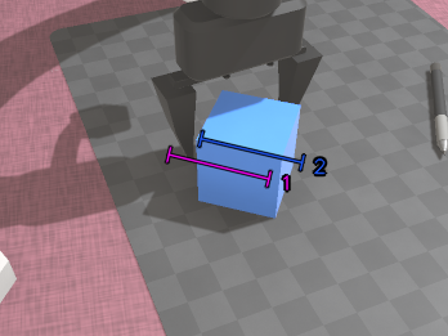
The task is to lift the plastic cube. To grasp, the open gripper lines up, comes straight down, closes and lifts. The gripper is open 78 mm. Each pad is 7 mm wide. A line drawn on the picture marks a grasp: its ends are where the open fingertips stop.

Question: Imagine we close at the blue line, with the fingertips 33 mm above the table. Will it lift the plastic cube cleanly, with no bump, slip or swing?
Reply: Yes
